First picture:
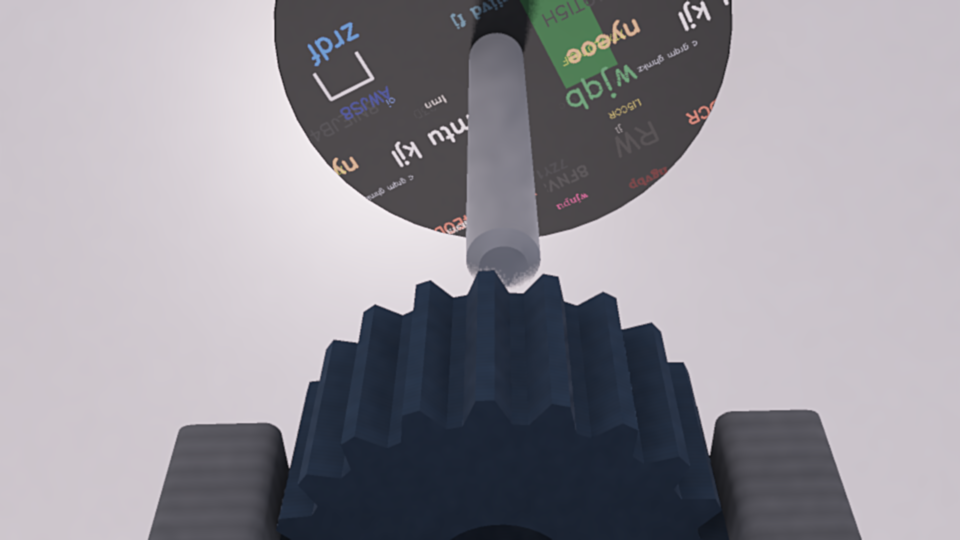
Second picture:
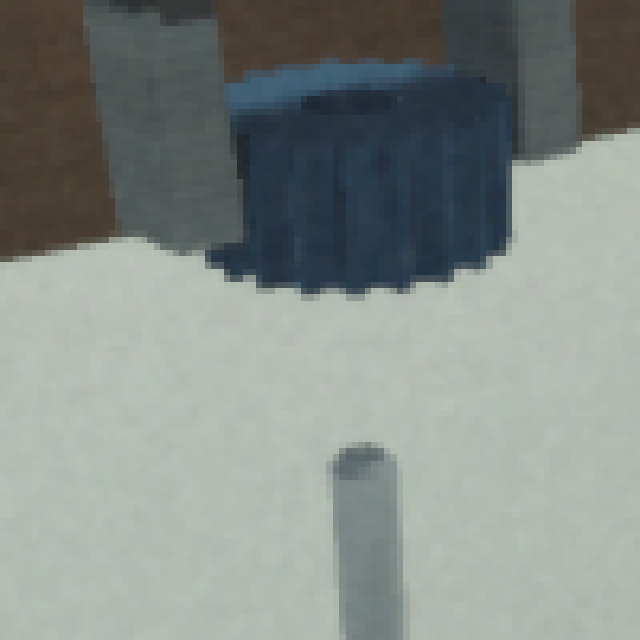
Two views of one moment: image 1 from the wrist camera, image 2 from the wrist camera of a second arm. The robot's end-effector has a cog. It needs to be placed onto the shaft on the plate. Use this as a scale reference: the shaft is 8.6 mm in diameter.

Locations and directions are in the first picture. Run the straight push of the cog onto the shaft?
Yes. It's lined up and straight, so guide it straight on.
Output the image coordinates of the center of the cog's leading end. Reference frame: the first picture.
(500, 432)
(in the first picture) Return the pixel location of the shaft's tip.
(503, 266)
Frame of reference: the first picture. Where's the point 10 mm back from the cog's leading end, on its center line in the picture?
(500, 514)
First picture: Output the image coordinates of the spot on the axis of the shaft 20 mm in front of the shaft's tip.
(507, 381)
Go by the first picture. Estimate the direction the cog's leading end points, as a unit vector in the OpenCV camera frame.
[0.01, -0.56, 0.83]
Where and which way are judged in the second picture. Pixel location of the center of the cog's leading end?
(356, 239)
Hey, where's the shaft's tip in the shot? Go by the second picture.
(362, 453)
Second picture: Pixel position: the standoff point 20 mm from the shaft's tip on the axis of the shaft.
(352, 301)
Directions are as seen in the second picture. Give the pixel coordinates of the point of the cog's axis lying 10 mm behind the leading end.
(352, 155)
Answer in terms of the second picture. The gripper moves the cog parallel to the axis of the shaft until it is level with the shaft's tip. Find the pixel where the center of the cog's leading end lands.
(369, 452)
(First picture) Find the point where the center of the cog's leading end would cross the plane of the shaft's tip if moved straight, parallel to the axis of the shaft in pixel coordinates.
(496, 265)
